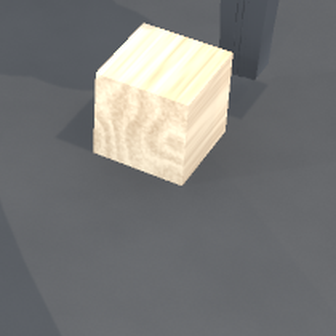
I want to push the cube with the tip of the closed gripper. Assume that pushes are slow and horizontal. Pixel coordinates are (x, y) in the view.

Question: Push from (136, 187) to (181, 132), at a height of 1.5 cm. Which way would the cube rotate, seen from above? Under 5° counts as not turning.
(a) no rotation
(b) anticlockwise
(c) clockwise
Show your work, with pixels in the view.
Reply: In the view, it goes mostly up.
The center of mass is at (162, 103). Projected to the push's height, it's at (162, 109).
The push's line passes right of the center of mass.
Pushing up, right of the center of mass, turns it counterclockwise.
Answer: b
